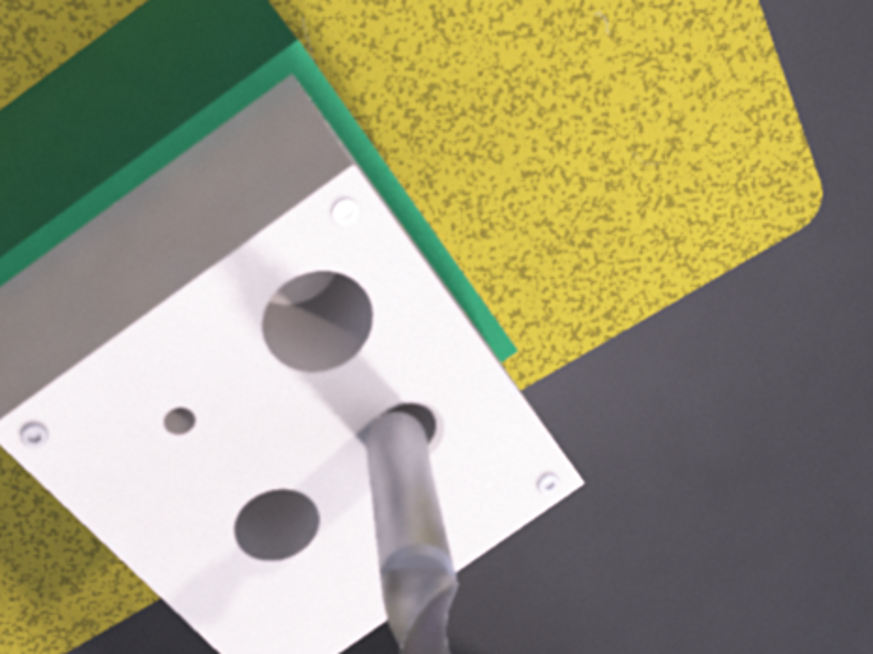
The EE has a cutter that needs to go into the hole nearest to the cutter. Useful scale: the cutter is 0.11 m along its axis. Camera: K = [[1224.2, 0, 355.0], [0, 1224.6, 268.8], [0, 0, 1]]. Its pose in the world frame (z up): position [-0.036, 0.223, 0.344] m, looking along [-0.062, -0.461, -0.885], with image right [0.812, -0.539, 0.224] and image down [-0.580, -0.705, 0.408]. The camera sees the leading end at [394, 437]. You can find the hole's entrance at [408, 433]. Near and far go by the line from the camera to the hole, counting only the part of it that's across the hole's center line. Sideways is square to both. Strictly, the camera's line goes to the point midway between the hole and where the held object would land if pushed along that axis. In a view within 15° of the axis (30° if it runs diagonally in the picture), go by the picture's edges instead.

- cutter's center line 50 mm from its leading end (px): [418, 584]
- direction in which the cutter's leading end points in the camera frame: [-0.04, -0.28, 0.96]
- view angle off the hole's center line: 36°
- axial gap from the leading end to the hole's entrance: 1.2 mm
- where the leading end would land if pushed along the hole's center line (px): [393, 434]
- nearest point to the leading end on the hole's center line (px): [409, 436]
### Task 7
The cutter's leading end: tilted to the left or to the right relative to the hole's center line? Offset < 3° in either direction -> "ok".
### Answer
right
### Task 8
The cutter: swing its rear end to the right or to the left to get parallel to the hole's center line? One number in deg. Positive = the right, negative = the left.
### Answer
7
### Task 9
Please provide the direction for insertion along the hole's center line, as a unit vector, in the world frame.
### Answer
[0.00, 0.00, -1.00]
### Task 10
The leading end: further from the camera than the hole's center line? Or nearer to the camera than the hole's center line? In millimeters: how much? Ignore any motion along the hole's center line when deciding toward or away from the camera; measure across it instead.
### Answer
nearer, 1.2 mm
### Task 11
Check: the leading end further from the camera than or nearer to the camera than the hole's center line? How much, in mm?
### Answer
nearer, 1.2 mm
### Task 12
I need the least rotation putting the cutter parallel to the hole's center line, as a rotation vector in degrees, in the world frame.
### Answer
[13, 4, 0]
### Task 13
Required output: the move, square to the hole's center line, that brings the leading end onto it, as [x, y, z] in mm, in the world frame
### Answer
[2.2, -1.7, 0.0]
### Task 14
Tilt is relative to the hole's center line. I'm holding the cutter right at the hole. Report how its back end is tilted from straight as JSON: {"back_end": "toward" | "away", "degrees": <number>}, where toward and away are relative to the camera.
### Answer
{"back_end": "toward", "degrees": 12}
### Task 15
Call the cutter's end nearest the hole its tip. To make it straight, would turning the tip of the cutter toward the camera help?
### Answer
Yes
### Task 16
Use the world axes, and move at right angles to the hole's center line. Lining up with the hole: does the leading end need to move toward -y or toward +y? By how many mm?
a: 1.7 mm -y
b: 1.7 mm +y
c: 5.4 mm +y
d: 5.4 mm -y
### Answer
a
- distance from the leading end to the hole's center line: 2.8 mm
